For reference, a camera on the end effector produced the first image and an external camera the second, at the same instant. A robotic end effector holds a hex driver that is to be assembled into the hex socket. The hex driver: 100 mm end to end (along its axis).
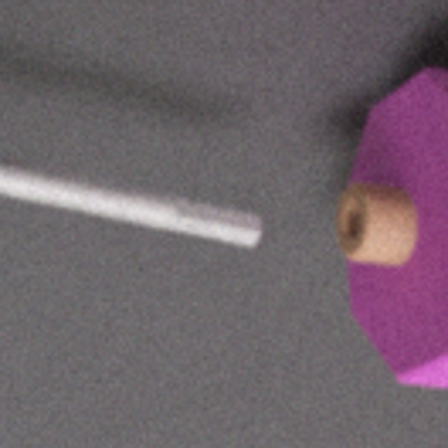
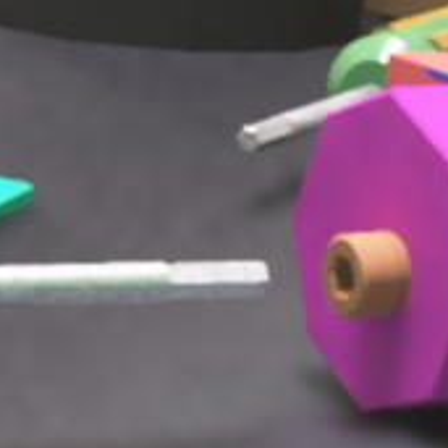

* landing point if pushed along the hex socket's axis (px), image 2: [355, 272]

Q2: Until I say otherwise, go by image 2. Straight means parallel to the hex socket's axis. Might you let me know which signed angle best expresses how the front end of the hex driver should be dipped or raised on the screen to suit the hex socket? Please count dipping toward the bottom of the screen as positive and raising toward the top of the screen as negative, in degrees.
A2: -2°

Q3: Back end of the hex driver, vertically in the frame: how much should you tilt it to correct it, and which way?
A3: 2°, down
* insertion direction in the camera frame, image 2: [0.84, -0.10, 0.54]
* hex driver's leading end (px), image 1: [254, 229]

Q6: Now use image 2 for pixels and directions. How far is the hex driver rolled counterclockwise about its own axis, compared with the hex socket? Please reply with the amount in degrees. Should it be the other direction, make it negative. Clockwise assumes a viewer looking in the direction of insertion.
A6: 10

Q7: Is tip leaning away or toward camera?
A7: toward

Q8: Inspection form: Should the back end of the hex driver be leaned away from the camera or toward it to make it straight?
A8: The back end should be leaned 7° toward the camera.
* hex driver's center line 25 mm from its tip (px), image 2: [5, 286]

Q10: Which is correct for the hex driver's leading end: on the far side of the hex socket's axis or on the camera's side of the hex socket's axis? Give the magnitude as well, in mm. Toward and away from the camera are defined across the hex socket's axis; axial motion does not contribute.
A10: camera's side, 2 mm
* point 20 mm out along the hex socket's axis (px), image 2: [157, 289]
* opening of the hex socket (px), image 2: [341, 277]
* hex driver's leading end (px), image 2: [262, 279]
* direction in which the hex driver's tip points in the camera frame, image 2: [0.90, -0.06, 0.44]
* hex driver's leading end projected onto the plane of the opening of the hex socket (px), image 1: [345, 241]
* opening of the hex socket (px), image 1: [351, 220]
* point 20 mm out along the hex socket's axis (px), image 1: [171, 197]
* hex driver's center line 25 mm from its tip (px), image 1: [35, 182]
